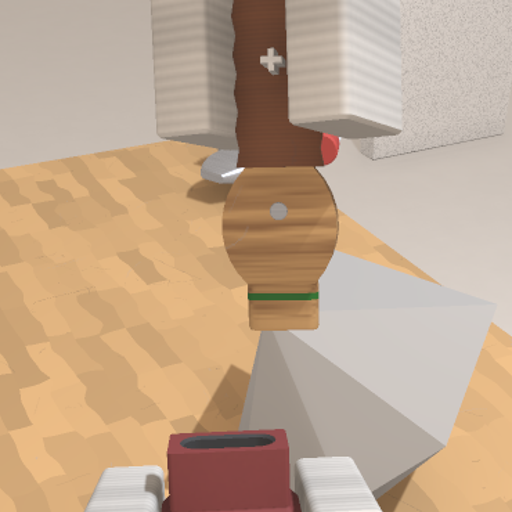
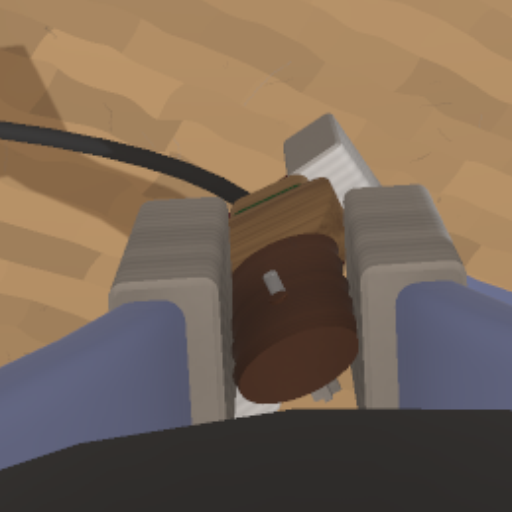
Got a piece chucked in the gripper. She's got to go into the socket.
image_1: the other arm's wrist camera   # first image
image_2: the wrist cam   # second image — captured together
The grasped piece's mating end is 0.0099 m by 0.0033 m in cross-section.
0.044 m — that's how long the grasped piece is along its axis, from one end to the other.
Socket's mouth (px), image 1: (228, 441)
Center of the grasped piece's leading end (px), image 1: (284, 328)
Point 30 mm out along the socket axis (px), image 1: (218, 201)
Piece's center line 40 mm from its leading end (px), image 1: (276, 30)
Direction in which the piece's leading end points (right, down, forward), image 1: [0.02, 0.98, 0.21]
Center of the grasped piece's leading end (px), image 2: (270, 198)
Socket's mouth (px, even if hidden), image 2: (277, 297)
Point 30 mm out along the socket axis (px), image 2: (298, 414)
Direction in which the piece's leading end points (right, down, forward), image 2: [-0.16, -0.21, 0.96]
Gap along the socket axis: 11.2 mm
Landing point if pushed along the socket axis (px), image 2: (264, 167)
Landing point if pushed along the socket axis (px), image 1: (286, 405)
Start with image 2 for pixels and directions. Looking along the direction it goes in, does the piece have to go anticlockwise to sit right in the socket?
Yes
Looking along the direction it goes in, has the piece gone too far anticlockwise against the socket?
No
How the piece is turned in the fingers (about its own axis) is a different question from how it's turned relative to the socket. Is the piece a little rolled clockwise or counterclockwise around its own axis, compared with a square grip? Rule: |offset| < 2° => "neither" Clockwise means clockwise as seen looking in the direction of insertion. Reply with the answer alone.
Counterclockwise
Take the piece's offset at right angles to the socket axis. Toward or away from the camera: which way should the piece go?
Away from the camera
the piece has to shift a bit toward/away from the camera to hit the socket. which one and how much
away, 17.8 mm
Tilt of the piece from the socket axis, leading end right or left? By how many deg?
Right, 0.6°
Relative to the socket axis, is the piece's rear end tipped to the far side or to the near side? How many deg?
Near side, 1.7°
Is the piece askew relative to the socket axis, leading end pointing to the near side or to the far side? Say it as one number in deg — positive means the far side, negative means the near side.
1.7
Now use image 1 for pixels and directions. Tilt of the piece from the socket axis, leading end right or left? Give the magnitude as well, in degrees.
Left, 0.1°
